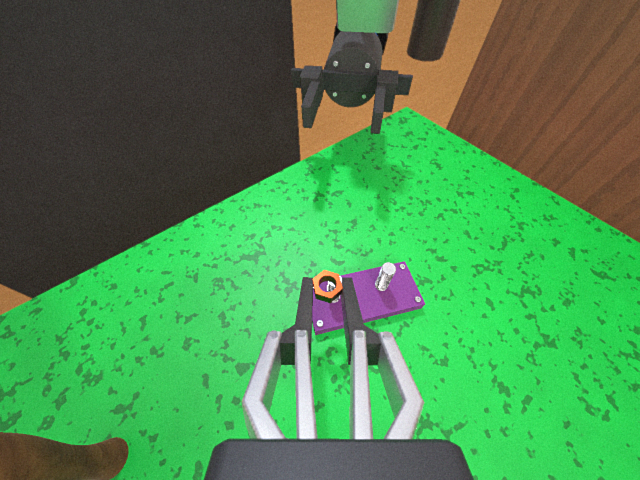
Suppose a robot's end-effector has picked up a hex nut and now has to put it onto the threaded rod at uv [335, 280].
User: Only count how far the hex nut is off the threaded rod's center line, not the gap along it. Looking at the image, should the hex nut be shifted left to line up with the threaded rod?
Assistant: No
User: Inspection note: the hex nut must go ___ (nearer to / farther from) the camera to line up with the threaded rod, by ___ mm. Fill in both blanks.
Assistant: Farther from, 15.7 mm
